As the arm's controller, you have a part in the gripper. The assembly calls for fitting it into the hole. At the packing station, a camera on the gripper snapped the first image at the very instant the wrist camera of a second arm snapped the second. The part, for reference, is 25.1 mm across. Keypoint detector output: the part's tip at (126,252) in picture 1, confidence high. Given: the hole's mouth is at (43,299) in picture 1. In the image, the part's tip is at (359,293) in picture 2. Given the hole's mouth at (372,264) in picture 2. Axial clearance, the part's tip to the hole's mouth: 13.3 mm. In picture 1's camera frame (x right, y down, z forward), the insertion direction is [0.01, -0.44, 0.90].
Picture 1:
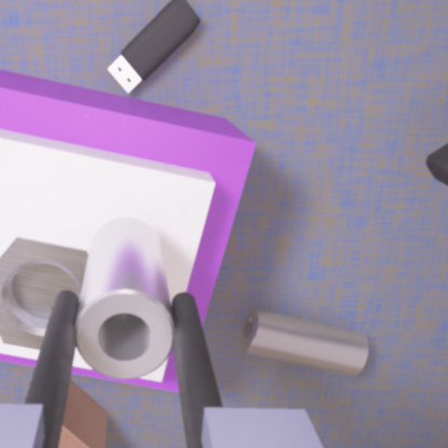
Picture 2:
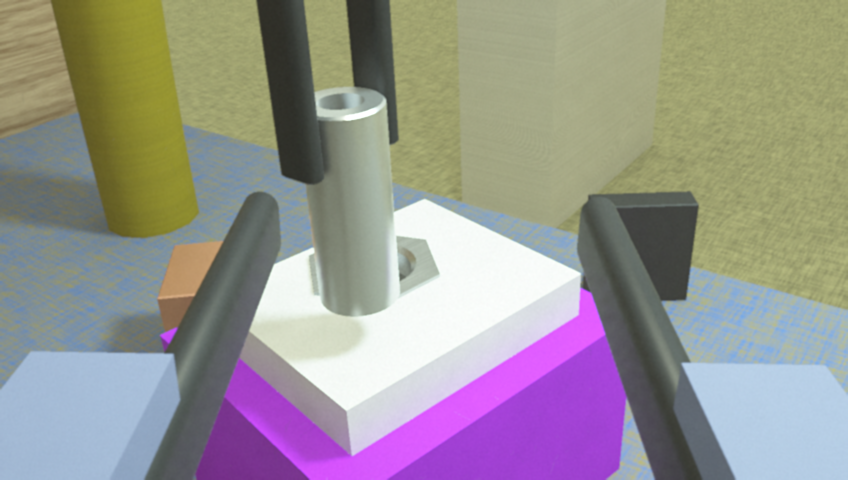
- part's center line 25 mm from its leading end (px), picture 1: (125,279)
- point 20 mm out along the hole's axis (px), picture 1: (35,321)
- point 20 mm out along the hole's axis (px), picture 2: (368,215)
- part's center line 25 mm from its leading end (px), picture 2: (352,224)
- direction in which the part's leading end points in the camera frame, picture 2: [0.05, 0.87, 0.49]
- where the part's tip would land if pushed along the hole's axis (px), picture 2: (363,328)
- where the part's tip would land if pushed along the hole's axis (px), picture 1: (126,240)
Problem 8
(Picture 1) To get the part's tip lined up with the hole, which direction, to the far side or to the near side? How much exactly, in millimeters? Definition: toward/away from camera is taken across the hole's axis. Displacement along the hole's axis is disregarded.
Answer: 29.7 mm to the far side
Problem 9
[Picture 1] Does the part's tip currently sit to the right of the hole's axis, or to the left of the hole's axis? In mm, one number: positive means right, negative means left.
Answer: 26.3
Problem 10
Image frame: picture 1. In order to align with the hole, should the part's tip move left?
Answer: yes
